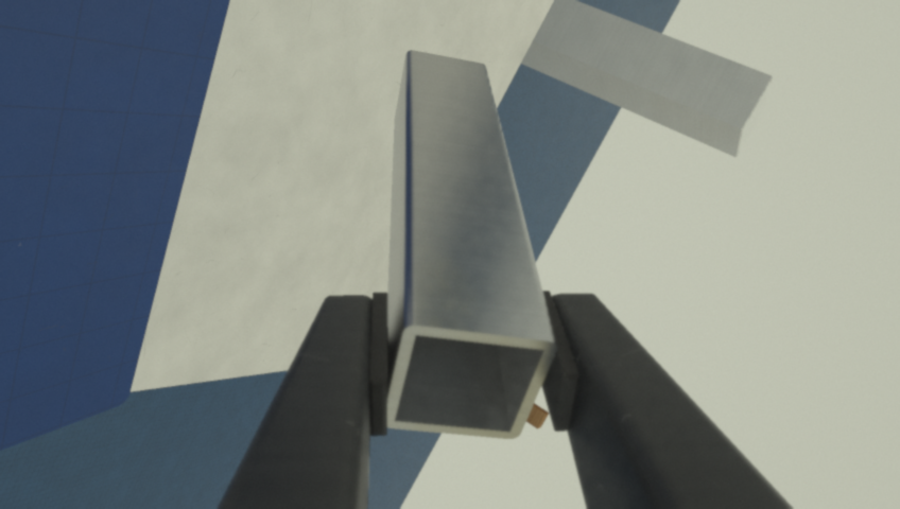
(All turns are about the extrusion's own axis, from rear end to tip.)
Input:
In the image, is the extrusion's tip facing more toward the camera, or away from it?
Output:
Away
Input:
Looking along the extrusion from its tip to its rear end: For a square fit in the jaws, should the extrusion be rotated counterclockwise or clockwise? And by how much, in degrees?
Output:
Clockwise, 9 degrees
